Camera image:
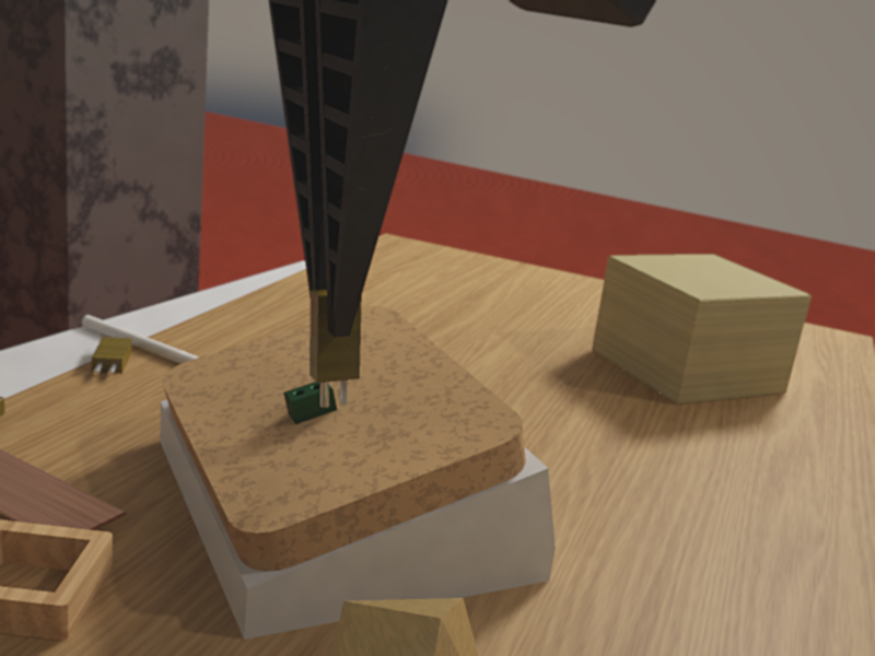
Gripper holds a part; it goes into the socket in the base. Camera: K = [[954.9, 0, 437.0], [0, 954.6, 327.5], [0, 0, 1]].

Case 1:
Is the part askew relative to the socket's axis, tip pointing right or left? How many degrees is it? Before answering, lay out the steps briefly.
Tip at [334, 405]
10 mm back along its center line: [334, 367]
If it were straight, that would be at [327, 370]
The difference has a component of 8.3 px right
At about 4.05 px/mm, that's 8.3 / 4.05 = 2.0 mm
Its rear end leans asin(2.0 / 10) = 12° that way, so its tip points left
Final answer: Left, 12 deg
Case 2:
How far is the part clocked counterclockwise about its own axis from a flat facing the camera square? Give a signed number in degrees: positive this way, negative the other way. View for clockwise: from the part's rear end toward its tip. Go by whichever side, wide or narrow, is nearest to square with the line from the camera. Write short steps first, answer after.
Across its tip, its midline runs from [320, 406] to [347, 403]
Square to the camera, that would run from [320, 404] to [347, 405]
So it's rolled about 20° counterclockwise
Final answer: 20
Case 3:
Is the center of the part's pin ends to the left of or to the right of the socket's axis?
Right
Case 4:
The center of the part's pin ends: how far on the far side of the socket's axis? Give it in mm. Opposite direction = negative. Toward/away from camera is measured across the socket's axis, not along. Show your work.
Tip at [334, 405], socket at [307, 389]
Gap along the axis ≈ 5.9 mm
Pushed straight in, it lands at [338, 424]
Its miss has a component of 40.7 px to the near side
Scale that way ≈ 1.84 px/mm
Offset = 40.7 / 1.84 = 22.1 mm
Final answer: -22.1
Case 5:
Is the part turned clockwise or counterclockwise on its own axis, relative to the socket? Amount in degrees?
0 deg
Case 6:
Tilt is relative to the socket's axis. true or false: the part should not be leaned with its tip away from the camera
false
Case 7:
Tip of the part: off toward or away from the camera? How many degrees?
Toward, 9°
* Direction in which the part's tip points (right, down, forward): [-0.04, 0.97, 0.25]
